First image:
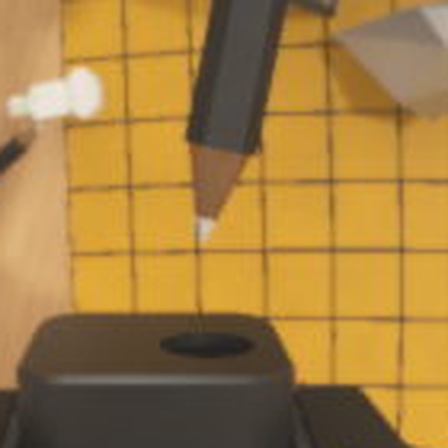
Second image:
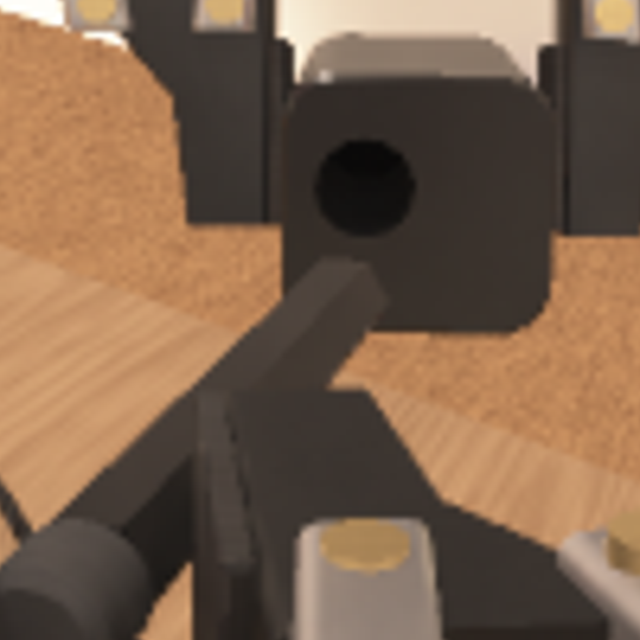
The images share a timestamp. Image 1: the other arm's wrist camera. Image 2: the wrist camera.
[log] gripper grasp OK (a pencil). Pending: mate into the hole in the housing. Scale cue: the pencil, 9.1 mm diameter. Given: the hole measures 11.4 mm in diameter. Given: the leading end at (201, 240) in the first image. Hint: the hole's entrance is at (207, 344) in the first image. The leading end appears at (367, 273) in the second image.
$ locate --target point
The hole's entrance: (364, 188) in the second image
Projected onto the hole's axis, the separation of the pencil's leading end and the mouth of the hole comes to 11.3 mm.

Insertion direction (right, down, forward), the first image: [0.00, 0.95, 0.32]
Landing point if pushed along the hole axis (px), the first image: (200, 328)
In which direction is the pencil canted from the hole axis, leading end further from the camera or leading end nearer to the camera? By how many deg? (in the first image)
Nearer, 1 deg
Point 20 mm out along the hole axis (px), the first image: (209, 175)
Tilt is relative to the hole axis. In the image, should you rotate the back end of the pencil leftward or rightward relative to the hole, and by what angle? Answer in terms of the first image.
Leftward, 11°
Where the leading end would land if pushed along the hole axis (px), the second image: (367, 251)
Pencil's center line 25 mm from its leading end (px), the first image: (241, 42)
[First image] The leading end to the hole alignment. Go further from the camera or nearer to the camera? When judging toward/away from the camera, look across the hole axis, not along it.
Nearer
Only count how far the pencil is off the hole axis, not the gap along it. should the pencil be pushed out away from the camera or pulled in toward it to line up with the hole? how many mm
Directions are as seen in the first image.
pulled in toward the camera, 7.2 mm
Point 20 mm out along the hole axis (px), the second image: (363, 221)
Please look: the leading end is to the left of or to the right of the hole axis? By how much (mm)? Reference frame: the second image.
Right, 0.5 mm
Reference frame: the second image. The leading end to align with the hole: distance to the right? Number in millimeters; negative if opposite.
-0.5
